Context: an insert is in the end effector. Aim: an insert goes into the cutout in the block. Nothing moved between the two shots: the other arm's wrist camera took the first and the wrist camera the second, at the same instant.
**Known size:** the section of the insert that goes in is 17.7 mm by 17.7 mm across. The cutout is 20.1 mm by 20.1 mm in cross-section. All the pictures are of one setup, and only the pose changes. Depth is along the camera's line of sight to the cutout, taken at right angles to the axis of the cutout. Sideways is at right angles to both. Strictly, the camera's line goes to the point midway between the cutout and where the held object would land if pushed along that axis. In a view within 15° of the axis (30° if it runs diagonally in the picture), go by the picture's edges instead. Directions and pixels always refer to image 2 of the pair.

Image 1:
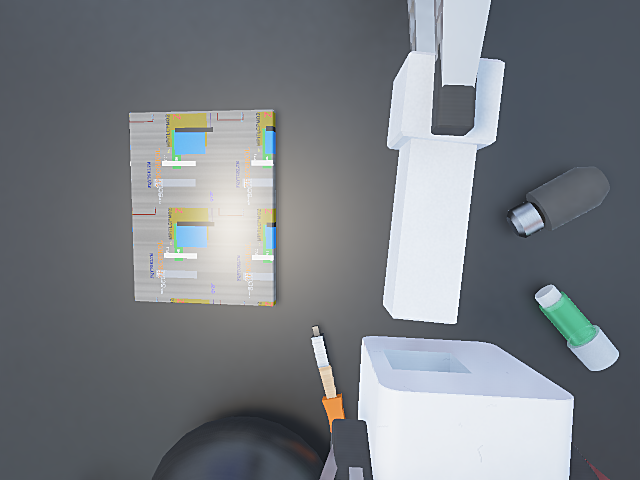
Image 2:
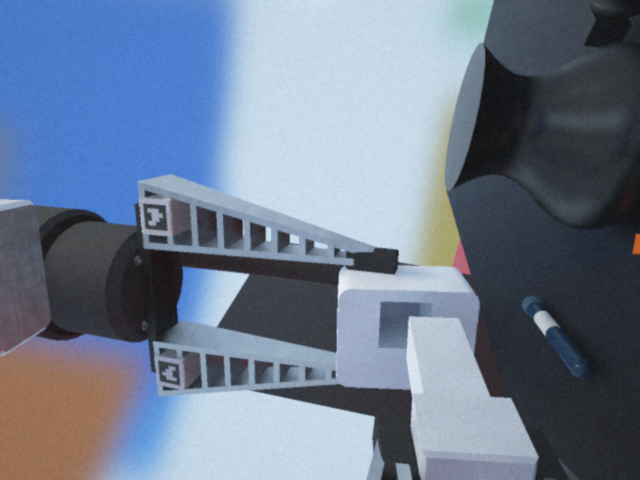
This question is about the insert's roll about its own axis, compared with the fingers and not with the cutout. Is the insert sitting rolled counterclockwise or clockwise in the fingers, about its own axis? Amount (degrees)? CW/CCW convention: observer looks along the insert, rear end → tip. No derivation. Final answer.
Counterclockwise, 4°
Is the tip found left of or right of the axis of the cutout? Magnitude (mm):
Right, 8 mm
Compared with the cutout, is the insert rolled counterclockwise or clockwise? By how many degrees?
Counterclockwise, 1°
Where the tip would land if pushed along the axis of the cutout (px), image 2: (426, 324)

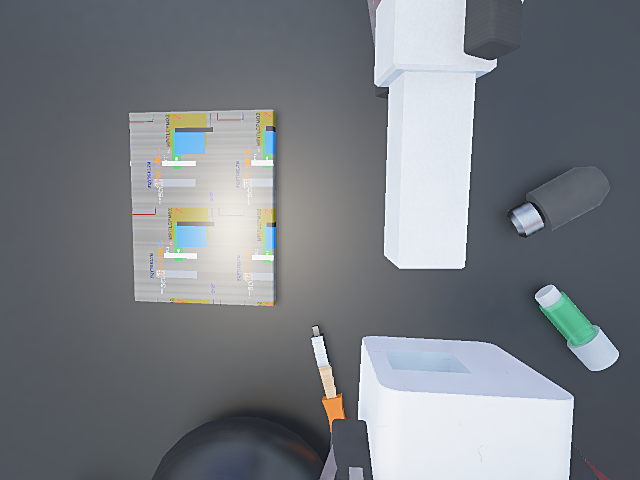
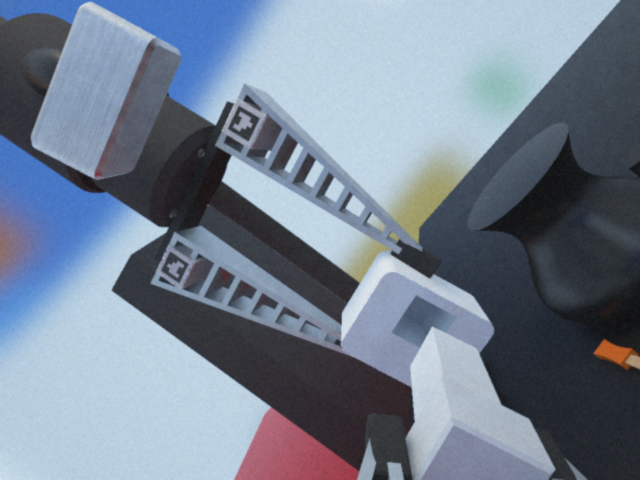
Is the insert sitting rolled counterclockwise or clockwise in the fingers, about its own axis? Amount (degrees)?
Clockwise, 21°
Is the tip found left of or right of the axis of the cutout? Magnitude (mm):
Right, 3 mm
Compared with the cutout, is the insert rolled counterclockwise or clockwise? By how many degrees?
Counterclockwise, 4°
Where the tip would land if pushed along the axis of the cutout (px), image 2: (430, 324)
